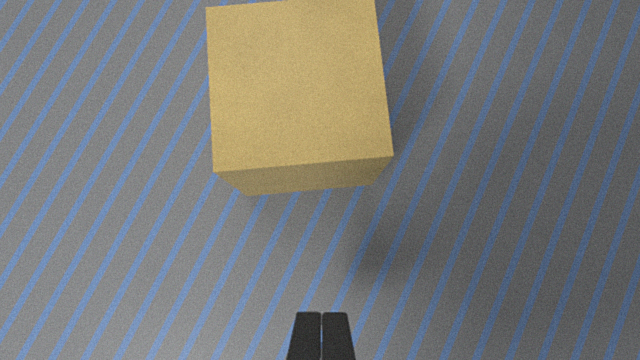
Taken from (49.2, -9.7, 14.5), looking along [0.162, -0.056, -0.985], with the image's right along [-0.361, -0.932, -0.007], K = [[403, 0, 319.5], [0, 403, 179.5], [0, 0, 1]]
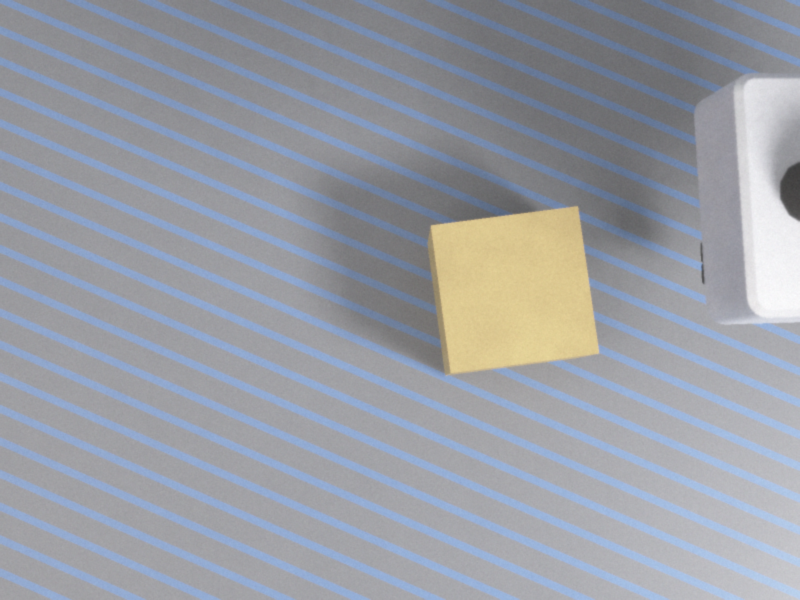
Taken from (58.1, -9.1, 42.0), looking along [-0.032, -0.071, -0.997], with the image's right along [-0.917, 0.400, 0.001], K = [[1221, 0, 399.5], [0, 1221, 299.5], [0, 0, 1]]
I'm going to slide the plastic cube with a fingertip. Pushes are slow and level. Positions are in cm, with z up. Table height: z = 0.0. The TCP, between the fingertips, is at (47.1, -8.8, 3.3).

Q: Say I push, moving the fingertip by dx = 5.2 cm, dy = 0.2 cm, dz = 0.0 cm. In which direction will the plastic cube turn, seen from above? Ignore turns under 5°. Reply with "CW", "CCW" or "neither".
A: CW
